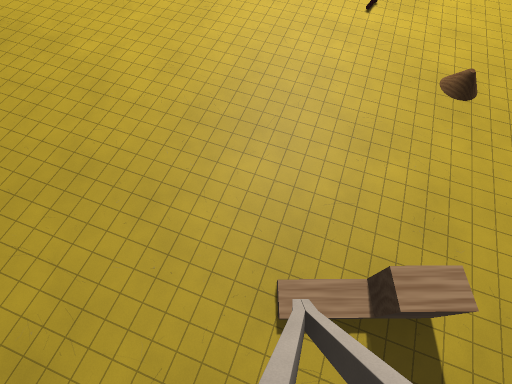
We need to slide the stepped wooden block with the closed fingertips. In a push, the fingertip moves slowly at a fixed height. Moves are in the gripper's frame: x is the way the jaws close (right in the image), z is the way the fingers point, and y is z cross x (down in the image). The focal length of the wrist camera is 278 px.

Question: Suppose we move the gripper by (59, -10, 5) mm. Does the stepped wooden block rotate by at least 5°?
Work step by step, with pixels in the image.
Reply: The push goes from (300, 308) to (396, 291).
In the image, it goes mostly right.
The center of mass is at (390, 295). Projected to the push's height, it's at (406, 289).
The push's line passes through the center of mass.
Pushing right, through the center of mass, slides it with almost no turn.
Answer: No
